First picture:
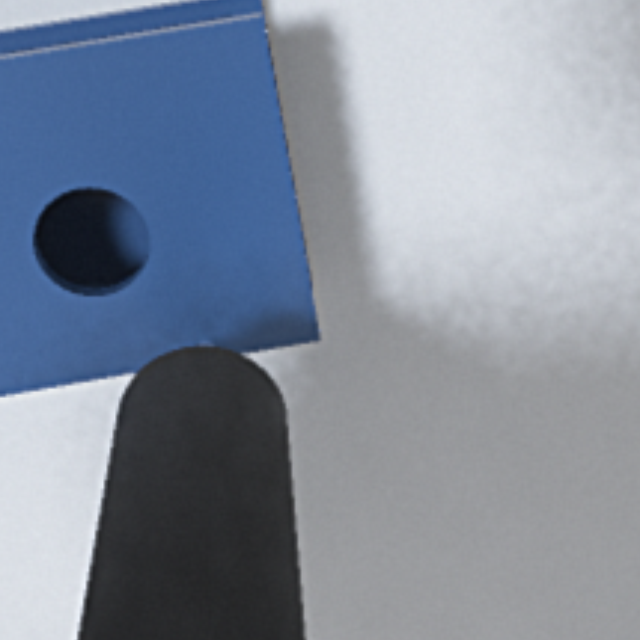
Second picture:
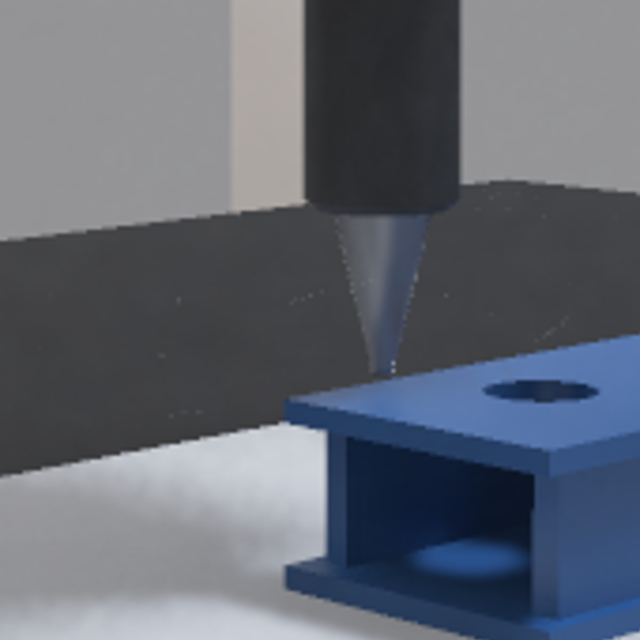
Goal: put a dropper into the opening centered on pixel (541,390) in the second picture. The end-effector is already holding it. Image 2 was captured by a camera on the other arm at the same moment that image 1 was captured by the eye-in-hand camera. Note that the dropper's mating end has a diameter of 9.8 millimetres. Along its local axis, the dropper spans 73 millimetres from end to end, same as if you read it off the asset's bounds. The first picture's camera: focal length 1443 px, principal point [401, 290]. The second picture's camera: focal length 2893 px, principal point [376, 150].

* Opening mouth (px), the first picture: [91, 242]
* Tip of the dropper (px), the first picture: [205, 350]
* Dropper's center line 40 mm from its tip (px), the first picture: [196, 553]
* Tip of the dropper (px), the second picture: [382, 372]
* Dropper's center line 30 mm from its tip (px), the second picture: [382, 66]
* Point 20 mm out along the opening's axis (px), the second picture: [542, 186]
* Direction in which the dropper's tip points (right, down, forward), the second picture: [0.00, 0.99, 0.10]
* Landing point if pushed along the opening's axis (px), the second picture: [382, 385]
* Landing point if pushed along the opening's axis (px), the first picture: [206, 345]

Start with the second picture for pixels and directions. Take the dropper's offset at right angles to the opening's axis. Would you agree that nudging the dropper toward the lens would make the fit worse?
No

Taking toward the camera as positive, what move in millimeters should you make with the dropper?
2.4 mm

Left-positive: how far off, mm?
15.5 mm

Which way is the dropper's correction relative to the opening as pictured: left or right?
Right
